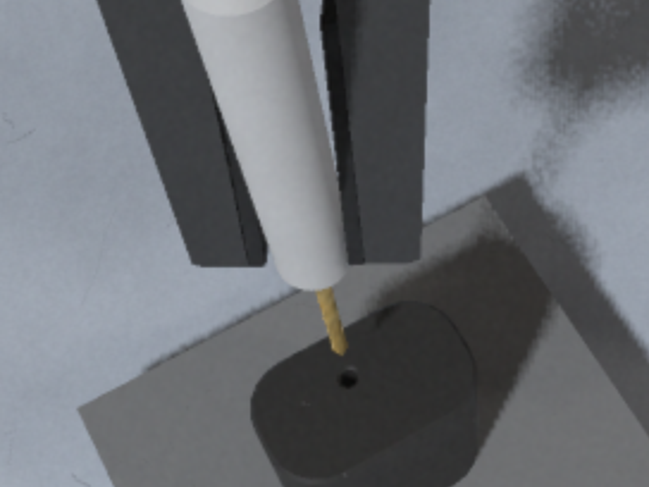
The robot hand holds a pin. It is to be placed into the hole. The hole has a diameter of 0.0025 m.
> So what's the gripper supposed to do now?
It's lined up and straight, so guide it straight in.
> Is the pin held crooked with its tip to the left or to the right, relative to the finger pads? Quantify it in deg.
0°
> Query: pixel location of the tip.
(342, 354)
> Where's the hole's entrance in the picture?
(348, 377)
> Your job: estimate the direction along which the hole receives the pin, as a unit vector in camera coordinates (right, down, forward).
[0.02, 0.43, 0.90]
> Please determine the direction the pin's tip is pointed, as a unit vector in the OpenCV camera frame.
[0.02, 0.41, 0.91]
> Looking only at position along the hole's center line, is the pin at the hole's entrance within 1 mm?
No
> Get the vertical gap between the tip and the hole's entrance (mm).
8.4
